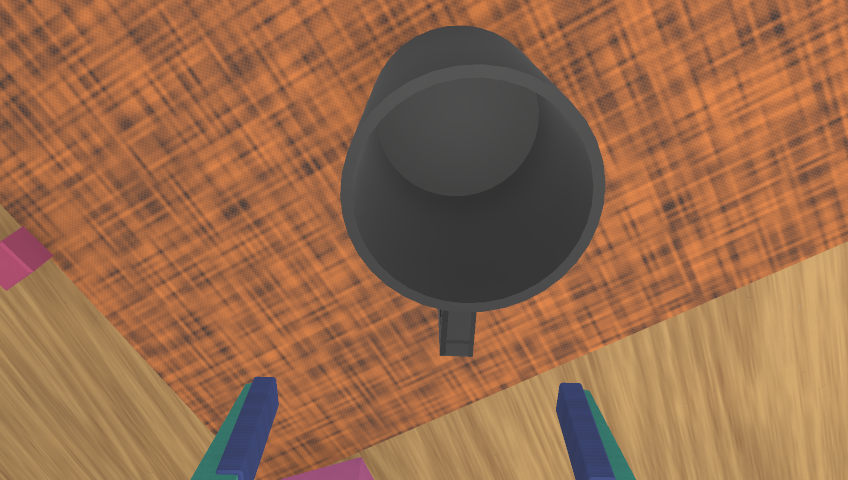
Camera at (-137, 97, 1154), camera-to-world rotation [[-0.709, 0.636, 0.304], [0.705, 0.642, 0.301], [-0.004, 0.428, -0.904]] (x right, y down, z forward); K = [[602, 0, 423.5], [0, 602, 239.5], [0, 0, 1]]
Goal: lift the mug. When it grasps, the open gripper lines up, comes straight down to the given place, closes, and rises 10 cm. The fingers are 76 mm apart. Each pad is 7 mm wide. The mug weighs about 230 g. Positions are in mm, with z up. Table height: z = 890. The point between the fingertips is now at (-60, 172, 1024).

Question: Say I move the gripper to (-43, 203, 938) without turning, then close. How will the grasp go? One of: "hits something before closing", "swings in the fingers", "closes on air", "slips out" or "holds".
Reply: closes on air

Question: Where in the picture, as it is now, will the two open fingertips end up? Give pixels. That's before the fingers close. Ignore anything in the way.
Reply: (355, 323) and (534, 326)

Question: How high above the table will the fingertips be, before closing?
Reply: 48 mm
